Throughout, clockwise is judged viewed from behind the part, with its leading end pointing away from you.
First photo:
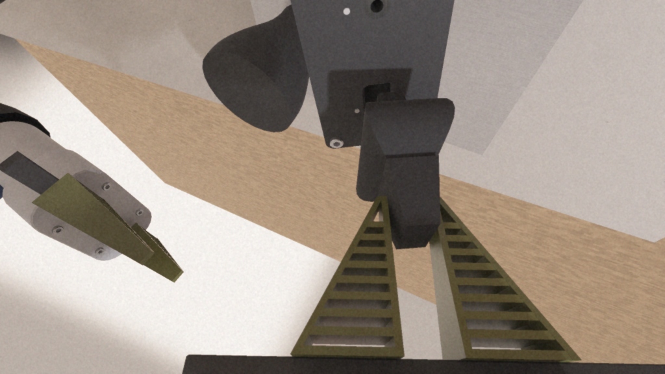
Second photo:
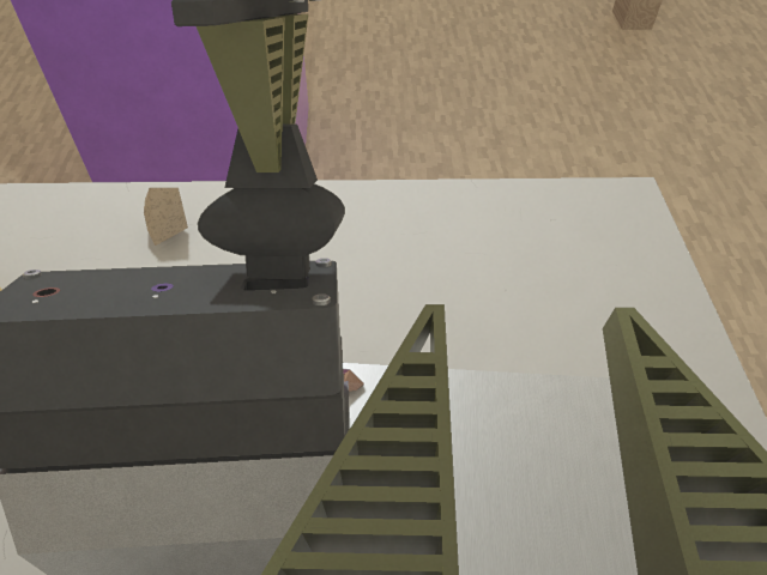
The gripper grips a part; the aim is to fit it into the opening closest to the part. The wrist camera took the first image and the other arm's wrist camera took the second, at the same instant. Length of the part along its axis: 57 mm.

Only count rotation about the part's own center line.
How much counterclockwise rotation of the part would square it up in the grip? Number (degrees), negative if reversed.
0
